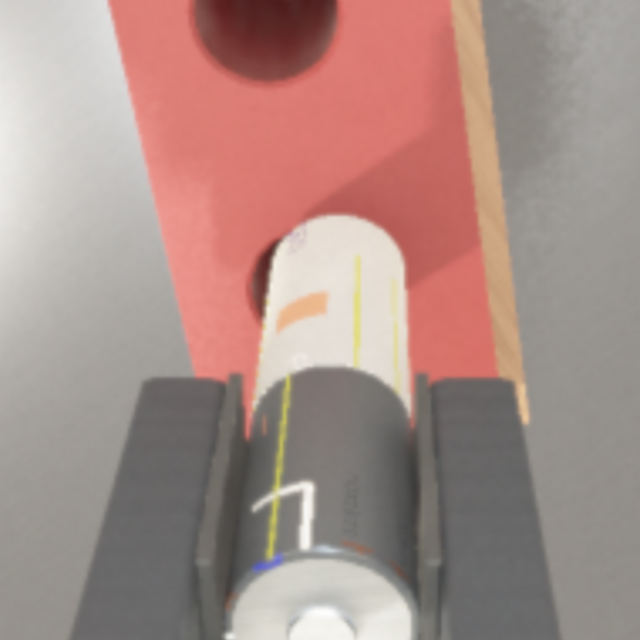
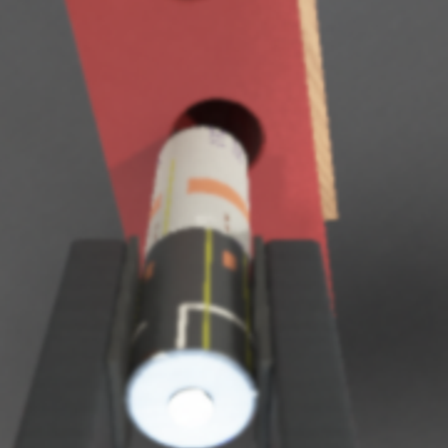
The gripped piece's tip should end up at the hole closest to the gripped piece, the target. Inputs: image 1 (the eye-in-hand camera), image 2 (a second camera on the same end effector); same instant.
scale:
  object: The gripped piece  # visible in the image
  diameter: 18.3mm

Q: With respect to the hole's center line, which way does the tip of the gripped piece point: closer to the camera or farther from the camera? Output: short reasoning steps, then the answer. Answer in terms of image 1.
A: Tip at (338, 272)
50 mm back along its center line: (327, 517)
If it were straight, that would be at (325, 498)
The difference has a component of 18.8 px farther from the camera
At about 8.02 px/mm, that's 18.8 / 8.02 = 2.3 mm
Its tail end leans asin(2.3 / 50) = 3° that way, so its tip points closer to the camera
Answer: Closer
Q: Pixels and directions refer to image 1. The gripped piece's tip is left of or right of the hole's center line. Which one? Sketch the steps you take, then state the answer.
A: Tip at (338, 272), hole at (317, 291)
Gap along the axis ≈ 2.9 mm
Pushed straight in, it lands at (338, 263)
Its miss has a component of 19.3 px right
Scale that way ≈ 7.06 px/mm
Offset = 19.3 / 7.06 = 2.7 mm
Answer: Right
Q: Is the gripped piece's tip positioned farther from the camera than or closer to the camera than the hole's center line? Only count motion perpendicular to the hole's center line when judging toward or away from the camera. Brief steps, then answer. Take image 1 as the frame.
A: Image 1: tip at (338, 272), hole at (317, 291)
Image 2: tip at (202, 165), hole at (217, 140)
Let g be the gap along the axis, d the offset away from image 1's camera, and s the offset to the right in image 1
s ≈ 2.7 mm
In image 1 it looks -2.8 mm out along the axis: 0.47 g + 0.88 d - 0.01 s = -2.8
In image 2 it looks 5.3 mm out along the axis: 0.51 g - 0.86 d - 0.06 s = 5.3
Solving: g = 2.8 mm, d = -4.7 mm
Answer: Closer
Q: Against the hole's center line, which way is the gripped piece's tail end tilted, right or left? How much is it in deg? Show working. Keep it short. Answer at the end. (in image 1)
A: Tip at (338, 272)
50 mm back along its center line: (327, 517)
If it were straight, that would be at (325, 498)
The difference has a component of 2.7 px right
At about 9.79 px/mm, that's 2.7 / 9.79 = 0.3 mm
Its tail end leans asin(0.3 / 50) = 0° that way
Answer: 0°
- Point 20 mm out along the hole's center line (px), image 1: (311, 365)
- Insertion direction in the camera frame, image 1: [0.00, -0.38, 0.92]
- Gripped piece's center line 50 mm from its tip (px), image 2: (194, 328)
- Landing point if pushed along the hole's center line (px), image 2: (202, 158)
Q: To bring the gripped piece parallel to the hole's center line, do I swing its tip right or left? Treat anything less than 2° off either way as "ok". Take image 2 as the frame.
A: ok
